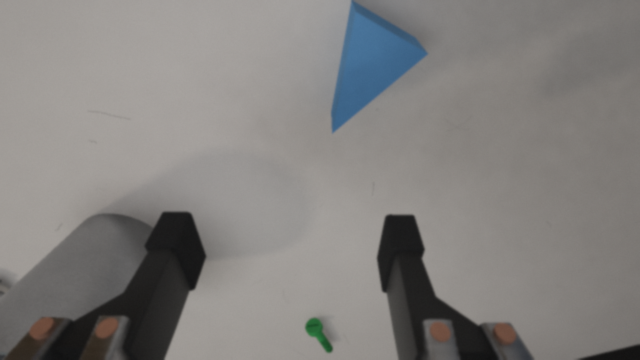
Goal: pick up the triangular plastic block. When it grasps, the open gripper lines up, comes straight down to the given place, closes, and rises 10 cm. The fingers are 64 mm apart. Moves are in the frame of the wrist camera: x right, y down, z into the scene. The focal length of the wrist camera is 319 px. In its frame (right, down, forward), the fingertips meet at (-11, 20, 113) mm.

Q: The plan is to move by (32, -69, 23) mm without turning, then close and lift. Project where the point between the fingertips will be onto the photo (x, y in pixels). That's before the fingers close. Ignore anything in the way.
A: (370, 65)

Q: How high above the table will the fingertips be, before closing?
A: 10 mm

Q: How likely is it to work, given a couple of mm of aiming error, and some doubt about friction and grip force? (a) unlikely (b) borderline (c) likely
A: c
